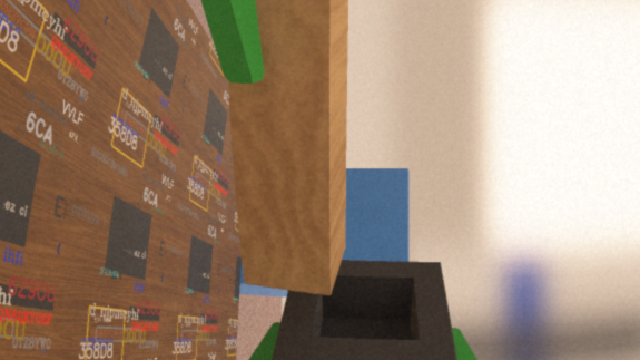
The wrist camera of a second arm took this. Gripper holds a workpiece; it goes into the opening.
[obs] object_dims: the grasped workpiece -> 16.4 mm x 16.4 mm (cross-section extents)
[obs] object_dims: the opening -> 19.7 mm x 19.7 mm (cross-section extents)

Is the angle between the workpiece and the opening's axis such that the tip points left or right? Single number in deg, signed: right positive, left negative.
0
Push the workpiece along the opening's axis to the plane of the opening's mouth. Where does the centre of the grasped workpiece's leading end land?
(298, 294)
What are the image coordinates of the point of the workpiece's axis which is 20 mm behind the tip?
(293, 176)
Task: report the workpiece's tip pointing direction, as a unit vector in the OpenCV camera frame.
[-0.02, 0.95, 0.30]
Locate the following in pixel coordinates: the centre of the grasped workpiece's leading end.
(297, 267)
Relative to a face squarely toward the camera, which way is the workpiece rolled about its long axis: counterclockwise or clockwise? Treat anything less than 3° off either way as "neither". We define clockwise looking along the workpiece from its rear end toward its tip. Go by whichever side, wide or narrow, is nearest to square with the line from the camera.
clockwise
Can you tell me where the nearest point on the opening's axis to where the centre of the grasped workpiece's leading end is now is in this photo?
(367, 278)
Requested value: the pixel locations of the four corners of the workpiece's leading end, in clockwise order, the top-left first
(271, 242), (341, 250), (327, 295), (249, 284)
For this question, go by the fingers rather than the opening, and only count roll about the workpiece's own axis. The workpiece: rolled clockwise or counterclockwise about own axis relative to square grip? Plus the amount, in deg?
counterclockwise, 23°
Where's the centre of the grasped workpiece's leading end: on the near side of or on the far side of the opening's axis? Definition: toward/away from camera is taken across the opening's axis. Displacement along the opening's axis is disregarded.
far side
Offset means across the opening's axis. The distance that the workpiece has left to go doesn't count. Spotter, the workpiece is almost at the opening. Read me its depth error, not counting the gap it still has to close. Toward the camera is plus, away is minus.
-3.6 mm
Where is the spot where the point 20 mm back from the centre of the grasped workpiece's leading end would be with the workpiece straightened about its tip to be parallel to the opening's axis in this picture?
(293, 176)
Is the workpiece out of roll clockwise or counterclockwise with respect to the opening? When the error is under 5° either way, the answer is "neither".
clockwise
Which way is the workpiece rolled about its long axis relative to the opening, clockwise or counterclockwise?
clockwise
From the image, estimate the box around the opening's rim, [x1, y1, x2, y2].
[311, 274, 419, 339]
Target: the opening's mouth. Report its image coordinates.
(366, 305)
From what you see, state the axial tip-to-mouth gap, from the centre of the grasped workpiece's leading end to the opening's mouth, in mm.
6.9 mm
